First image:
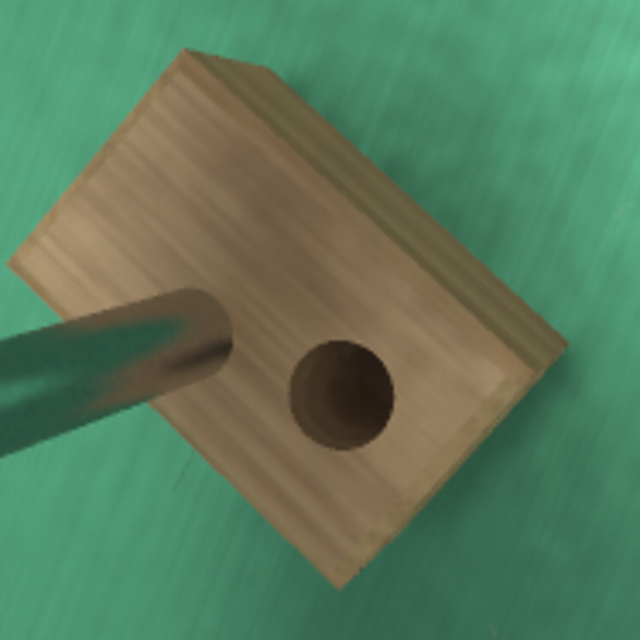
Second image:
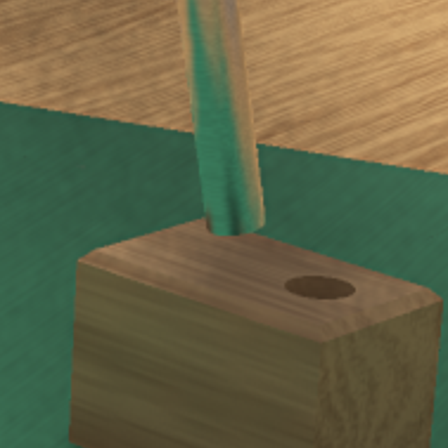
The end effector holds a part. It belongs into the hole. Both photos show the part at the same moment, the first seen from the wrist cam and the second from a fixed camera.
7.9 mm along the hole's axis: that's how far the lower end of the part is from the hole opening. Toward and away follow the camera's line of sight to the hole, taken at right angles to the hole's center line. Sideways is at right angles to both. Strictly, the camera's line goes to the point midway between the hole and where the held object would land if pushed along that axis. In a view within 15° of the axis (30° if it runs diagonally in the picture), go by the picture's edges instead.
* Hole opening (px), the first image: [341, 395]
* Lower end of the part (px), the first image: [192, 333]
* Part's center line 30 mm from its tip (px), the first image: [23, 390]
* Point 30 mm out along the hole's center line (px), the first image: [259, 436]
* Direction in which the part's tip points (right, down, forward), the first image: [0.40, -0.08, 0.91]
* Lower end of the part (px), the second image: [235, 224]
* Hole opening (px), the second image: [319, 287]
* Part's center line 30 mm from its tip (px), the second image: [214, 52]
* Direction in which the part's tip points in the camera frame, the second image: [0.13, 0.89, 0.44]
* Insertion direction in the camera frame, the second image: [-0.05, 0.93, 0.37]
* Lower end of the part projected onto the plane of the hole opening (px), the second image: [232, 269]
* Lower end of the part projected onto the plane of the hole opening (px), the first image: [216, 327]

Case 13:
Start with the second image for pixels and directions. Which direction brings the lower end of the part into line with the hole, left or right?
Right

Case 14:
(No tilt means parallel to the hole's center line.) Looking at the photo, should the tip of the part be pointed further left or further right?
It should be pointed further left.

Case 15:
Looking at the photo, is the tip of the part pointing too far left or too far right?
It's pointing too far right.

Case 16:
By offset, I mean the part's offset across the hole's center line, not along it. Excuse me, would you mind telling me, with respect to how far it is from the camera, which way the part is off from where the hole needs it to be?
Too far from the camera

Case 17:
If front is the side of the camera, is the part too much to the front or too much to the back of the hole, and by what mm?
Too much to the back, 6 mm.

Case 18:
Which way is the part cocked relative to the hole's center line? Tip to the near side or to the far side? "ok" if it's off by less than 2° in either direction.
Far side

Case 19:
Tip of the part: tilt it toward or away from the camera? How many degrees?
Toward, 5°

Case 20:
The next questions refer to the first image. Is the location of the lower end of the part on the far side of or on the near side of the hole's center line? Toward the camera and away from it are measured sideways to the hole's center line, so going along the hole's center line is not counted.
Far side
